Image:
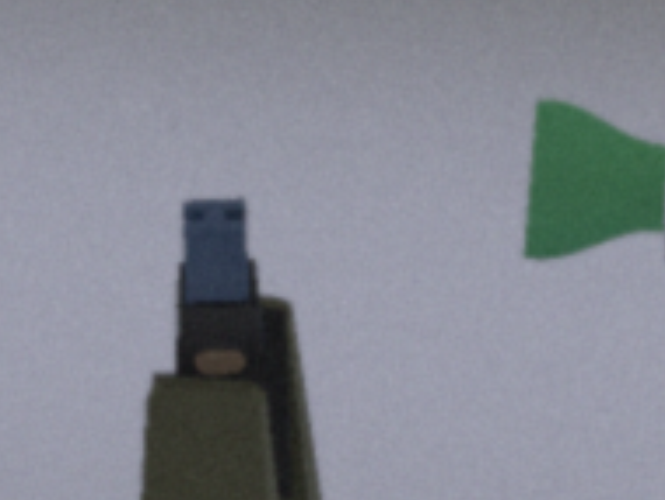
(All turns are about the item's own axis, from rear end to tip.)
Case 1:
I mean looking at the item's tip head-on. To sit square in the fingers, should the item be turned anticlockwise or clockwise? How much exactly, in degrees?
11 degrees clockwise
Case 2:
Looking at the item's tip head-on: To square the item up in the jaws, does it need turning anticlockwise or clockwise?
clockwise
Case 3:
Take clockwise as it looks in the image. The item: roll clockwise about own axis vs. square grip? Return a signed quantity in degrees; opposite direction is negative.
-11
